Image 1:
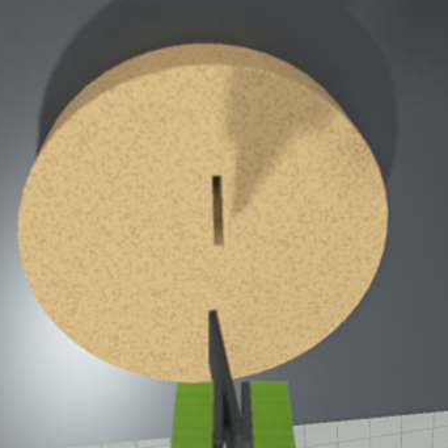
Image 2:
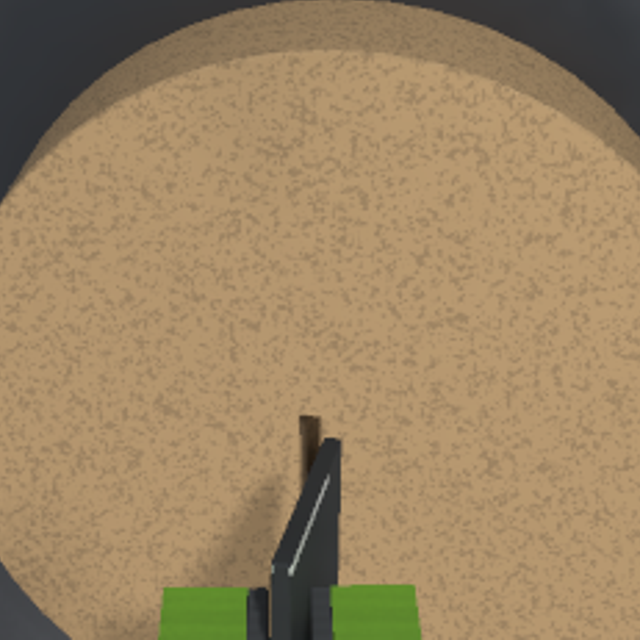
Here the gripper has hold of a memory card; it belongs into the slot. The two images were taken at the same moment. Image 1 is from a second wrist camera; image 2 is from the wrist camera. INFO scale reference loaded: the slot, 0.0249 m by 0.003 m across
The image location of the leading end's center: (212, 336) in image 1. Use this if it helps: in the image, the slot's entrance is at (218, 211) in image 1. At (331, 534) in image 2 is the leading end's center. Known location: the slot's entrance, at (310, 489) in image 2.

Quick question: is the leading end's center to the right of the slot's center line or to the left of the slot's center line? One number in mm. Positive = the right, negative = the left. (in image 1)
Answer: -5.8
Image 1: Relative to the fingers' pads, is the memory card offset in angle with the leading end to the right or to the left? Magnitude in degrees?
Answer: Left, 11°
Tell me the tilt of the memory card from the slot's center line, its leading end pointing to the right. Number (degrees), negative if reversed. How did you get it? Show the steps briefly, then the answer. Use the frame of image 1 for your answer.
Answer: Leading end at (212, 336)
20 mm back along its center line: (227, 408)
If it were straight, that would be at (217, 397)
The difference has a component of 8.4 px to the right
At about 4.15 px/mm, that's 8.4 / 4.15 = 2.0 mm
Its tail end leans asin(2.0 / 20) = 6° that way, so its leading end points to the left
=> -6
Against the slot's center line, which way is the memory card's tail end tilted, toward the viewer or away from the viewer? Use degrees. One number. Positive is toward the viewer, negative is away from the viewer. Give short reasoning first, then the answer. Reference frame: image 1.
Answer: If it were straight, the memory card would be seen about 43° from end-on
It's seen about 58° from end-on
Its tail end leans 58 - 43 = 15° away from the viewer, so its leading end points toward the viewer
=> -15
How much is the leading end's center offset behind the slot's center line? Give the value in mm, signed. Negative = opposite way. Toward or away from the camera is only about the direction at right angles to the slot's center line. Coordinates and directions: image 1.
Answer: 18.8
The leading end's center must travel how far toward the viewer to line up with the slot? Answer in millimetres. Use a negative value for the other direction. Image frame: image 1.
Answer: 18.8
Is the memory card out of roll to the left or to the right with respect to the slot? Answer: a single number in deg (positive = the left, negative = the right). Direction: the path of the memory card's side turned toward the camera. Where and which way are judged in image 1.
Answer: -1
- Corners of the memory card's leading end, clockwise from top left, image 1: (208, 309), (216, 308), (215, 360), (208, 361)
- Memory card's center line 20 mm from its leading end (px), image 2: (301, 620)
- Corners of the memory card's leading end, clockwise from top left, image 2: (324, 436), (342, 438), (337, 632), (320, 630)
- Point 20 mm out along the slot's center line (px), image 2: (302, 588)
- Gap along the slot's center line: 32.3 mm
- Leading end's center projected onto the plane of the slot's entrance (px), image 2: (340, 379)
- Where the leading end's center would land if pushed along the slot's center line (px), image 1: (205, 263)
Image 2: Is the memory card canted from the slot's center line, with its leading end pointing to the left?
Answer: No
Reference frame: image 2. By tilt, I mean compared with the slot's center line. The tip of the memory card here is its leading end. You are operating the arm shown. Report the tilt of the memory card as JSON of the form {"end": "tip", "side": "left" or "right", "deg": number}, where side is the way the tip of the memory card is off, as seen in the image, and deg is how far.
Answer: {"end": "tip", "side": "right", "deg": 8}
